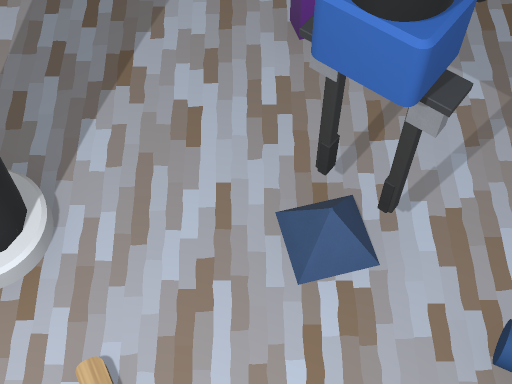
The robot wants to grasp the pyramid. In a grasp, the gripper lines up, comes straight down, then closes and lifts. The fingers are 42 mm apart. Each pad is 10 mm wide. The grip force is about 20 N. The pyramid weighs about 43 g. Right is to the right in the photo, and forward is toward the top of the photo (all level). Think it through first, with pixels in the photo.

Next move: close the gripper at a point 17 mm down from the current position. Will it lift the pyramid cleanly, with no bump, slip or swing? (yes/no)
Open fingertips: (328, 183) and (378, 214)
Their height above the table: 10 mm
Way in: clear.
The fingers overlap it by 3 mm from their tips.
They meet a corner or a slope.
That's too steep for friction to hold.
Answer: no
